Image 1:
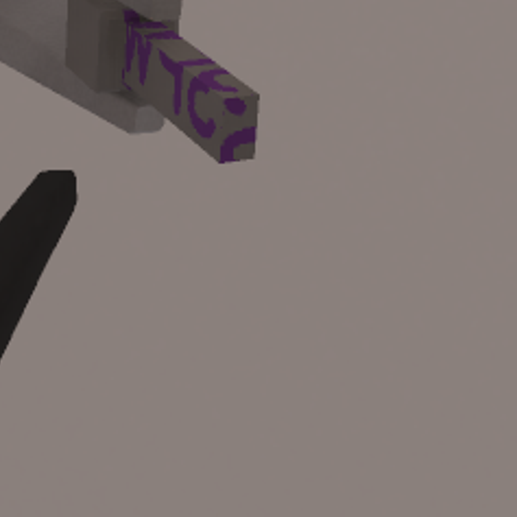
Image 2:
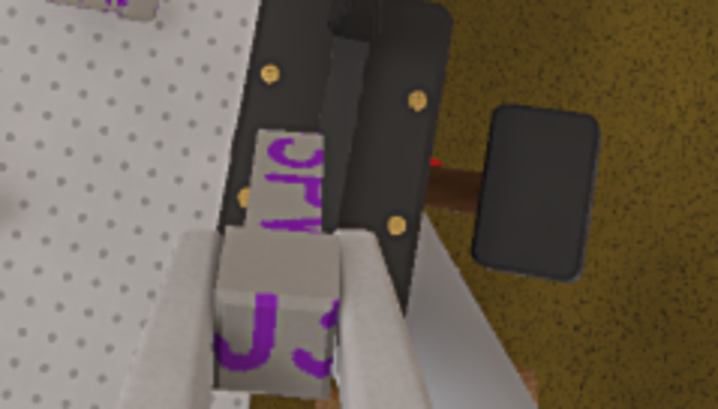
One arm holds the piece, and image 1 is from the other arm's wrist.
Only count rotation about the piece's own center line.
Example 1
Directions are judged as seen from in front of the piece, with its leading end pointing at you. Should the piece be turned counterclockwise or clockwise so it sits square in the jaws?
clockwise
